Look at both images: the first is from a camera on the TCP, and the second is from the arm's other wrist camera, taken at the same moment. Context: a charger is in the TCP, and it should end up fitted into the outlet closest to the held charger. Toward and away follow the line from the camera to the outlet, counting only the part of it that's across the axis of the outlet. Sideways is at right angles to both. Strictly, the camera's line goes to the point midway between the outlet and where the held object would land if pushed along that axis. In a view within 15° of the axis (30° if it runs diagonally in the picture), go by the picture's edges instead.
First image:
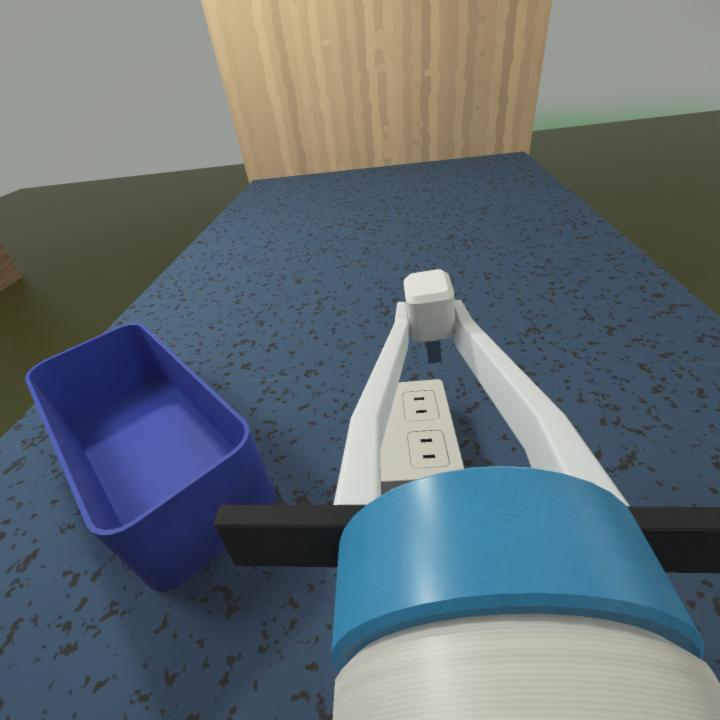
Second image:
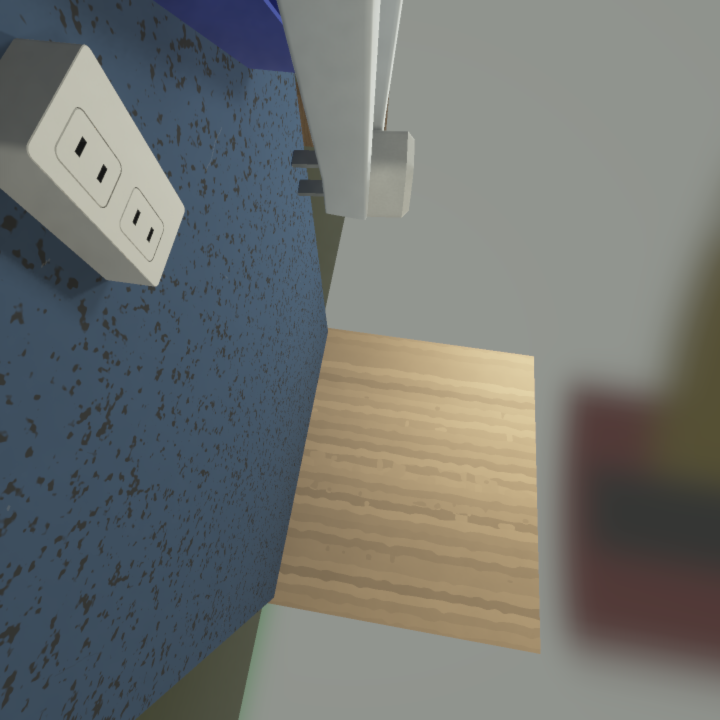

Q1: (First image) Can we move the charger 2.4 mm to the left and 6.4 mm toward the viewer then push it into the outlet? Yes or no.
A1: No. That move goes the wrong way. Tilt the charger's back end 4 deg to the right and 3 deg away from the viewer, pivoting on its tip. Move the charger 2.4 mm to the left and 6.4 mm away from the viewer. Then slide it straight in.

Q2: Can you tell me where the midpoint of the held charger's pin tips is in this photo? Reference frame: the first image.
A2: [433, 354]

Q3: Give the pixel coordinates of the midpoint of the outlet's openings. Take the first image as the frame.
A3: [427, 448]

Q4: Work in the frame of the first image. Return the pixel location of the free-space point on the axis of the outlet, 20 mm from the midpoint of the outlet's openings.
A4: [427, 427]

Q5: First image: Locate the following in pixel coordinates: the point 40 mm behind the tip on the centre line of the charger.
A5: [427, 283]

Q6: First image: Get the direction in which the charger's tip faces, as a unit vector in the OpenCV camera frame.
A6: [0.19, 0.74, 0.64]

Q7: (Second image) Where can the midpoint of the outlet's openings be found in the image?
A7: [91, 160]

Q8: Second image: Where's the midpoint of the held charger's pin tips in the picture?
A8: [295, 173]

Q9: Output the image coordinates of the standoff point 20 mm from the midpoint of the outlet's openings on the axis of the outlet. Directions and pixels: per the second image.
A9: [141, 166]

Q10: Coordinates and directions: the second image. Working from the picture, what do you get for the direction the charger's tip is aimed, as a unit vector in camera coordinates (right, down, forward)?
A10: [-1.00, -0.06, 0.07]

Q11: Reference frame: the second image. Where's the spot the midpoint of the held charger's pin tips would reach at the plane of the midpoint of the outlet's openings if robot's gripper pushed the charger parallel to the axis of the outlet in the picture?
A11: [78, 148]

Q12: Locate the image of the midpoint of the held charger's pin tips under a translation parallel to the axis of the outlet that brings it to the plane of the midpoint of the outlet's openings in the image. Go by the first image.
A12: [431, 456]
